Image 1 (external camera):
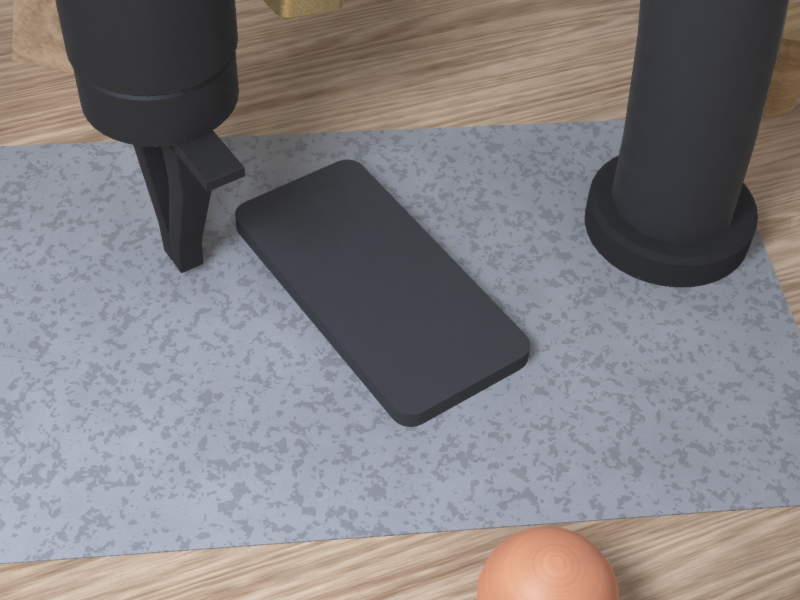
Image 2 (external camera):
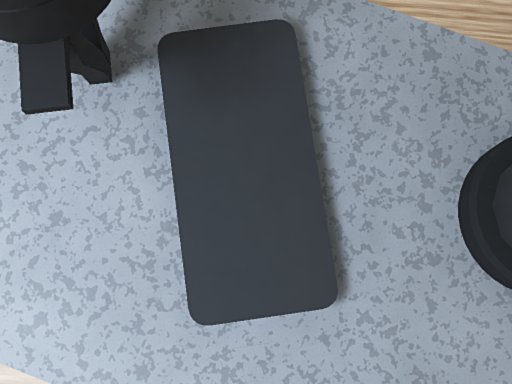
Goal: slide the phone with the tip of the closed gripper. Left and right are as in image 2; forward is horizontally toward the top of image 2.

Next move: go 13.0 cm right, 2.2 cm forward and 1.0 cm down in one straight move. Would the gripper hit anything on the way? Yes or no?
Yes
